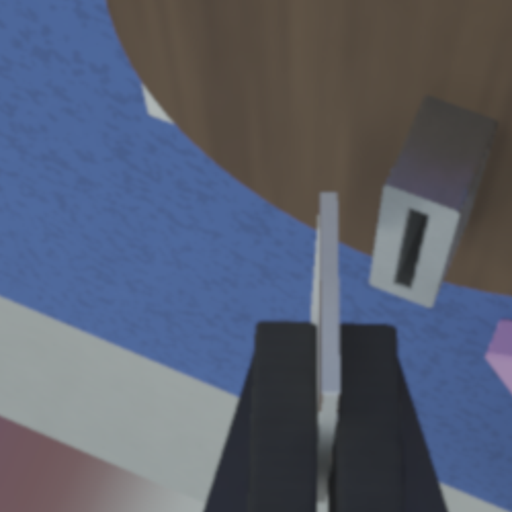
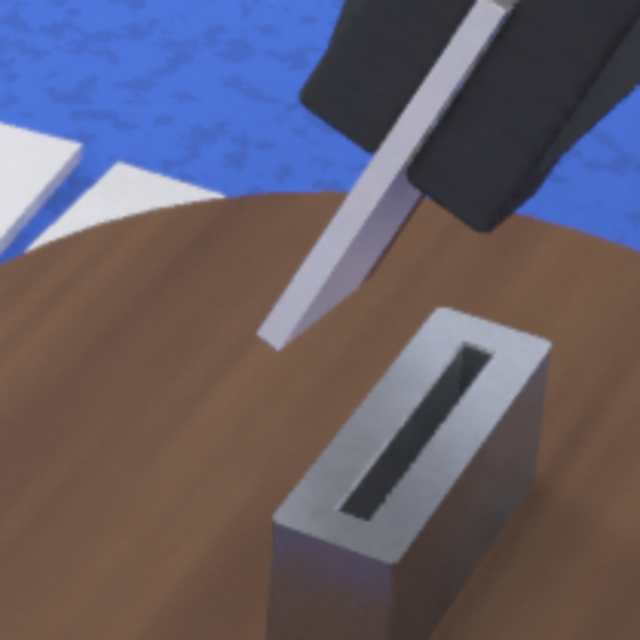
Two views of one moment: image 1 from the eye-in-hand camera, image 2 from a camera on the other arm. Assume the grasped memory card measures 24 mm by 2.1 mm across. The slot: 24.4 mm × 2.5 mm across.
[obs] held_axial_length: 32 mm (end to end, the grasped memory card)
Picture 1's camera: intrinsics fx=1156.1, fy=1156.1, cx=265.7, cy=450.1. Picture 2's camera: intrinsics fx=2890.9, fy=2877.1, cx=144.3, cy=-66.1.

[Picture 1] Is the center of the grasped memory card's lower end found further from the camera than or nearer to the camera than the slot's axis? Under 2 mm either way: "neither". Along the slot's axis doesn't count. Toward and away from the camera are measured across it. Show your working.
Picture 1: leading end at (323, 256), slot at (410, 252)
Picture 2: leading end at (315, 305), slot at (418, 427)
Let g be the gap along the axis, d the offset away from picture 1's camera, and s the offset to the right in picture 1
s ≈ -10.7 mm
In picture 1 it looks 5.0 mm out along the axis: 0.91 g + 0.42 d + 0.01 s = 5.0
In picture 2 it looks 8.6 mm out along the axis: 0.8 g - 0.54 d - 0.27 s = 8.6
Solving: g = 6.2 mm, d = -1.3 mm
Answer: neither
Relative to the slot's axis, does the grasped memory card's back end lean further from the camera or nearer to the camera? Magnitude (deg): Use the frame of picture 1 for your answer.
nearer, 22°
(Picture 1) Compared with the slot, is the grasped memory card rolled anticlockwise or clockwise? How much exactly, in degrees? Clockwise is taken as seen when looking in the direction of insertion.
anticlockwise, 1°
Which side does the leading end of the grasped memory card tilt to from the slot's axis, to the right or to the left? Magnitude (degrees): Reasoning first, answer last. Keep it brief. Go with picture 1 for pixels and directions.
Leading end at (323, 256)
30 mm back along its center line: (324, 438)
If it were straight, that would be at (234, 452)
The difference has a component of 76.3 px to the right
At about 7.93 px/mm, that's 76.3 / 7.93 = 9.6 mm
Its back end leans asin(9.6 / 30) = 19° that way, so its leading end points to the left
Answer: left, 19°
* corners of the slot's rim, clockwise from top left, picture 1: (409, 208), (428, 215), (410, 289), (394, 283)
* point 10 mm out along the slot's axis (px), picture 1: (383, 314)
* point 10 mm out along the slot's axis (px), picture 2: (428, 322)
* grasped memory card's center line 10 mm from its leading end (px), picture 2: (381, 207)
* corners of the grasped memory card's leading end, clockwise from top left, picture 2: (255, 335), (350, 263), (370, 278), (277, 352)
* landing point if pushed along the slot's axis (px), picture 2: (311, 369)
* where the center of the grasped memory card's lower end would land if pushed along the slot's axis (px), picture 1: (340, 217)
